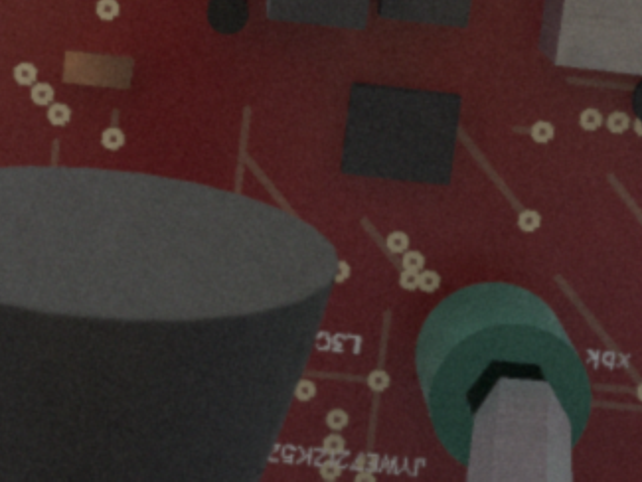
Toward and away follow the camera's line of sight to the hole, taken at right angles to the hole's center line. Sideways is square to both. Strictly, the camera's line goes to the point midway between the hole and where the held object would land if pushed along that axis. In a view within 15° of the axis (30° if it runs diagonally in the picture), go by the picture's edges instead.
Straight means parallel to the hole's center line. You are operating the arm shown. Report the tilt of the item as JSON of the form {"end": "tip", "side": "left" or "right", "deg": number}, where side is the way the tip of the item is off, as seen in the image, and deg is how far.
{"end": "tip", "side": "right", "deg": 10}
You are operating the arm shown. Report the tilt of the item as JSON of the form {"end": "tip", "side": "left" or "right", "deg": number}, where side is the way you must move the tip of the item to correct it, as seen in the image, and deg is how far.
{"end": "tip", "side": "left", "deg": 10}
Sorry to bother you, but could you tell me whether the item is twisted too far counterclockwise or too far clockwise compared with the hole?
Counterclockwise
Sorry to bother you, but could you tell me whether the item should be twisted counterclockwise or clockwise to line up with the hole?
Clockwise
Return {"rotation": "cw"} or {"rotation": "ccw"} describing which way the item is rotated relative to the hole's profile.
{"rotation": "ccw"}
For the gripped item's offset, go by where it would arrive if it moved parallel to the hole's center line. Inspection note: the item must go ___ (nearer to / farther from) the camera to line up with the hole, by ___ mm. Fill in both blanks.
Nearer to, 1 mm
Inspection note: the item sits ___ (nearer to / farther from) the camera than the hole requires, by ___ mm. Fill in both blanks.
Farther from, 1 mm
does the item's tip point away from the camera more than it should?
yes
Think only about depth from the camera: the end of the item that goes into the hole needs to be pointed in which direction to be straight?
Toward the camera
